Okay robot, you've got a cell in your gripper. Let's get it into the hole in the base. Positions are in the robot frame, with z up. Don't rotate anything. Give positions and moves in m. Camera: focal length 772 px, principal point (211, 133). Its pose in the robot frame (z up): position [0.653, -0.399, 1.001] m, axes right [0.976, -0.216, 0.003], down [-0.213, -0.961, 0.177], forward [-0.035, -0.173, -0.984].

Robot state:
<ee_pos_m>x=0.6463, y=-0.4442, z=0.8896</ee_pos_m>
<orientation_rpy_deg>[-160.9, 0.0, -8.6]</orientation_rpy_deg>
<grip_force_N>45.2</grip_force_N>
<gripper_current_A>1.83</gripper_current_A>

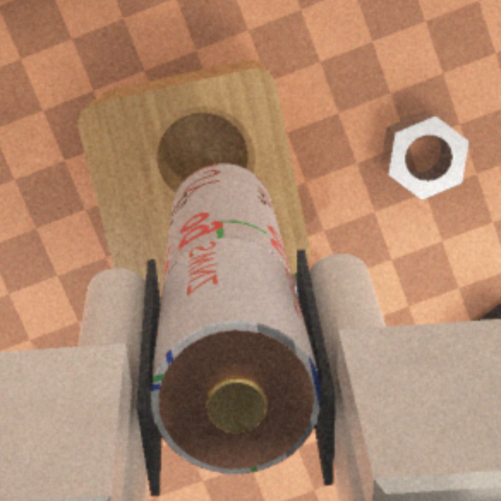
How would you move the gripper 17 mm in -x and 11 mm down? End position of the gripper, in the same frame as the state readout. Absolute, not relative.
x=0.6293, y=-0.4442, z=0.8786

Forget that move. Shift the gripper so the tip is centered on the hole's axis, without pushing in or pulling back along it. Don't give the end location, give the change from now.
x=-0.0029, y=0.0067, z=0.0000
